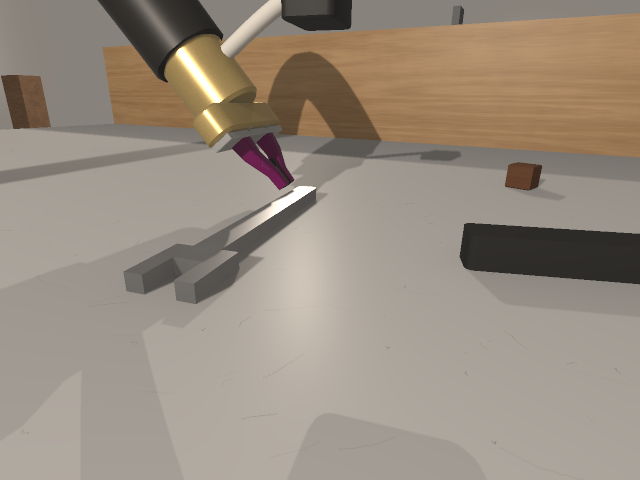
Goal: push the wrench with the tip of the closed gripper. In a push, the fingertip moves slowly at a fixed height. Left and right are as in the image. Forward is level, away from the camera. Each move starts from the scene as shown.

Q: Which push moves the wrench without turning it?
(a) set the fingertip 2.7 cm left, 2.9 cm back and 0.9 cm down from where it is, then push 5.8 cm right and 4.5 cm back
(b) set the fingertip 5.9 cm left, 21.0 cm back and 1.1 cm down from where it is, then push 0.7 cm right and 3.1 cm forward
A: (b)

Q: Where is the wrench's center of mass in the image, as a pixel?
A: (253, 227)
